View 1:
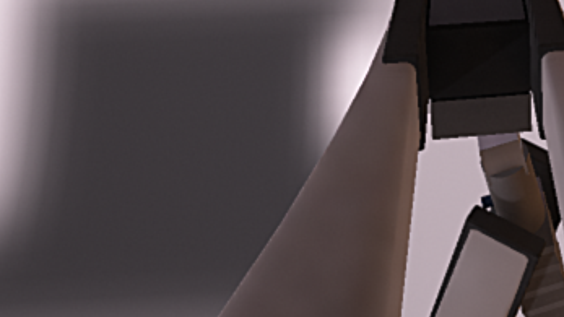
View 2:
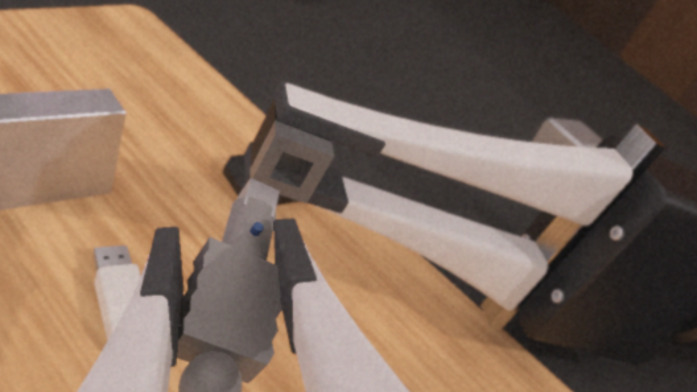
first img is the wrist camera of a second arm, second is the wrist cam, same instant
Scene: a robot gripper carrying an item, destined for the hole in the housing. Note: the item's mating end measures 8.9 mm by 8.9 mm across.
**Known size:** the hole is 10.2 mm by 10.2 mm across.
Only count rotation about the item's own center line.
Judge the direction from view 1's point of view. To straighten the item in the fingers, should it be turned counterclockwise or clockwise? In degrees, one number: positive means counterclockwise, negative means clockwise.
-25
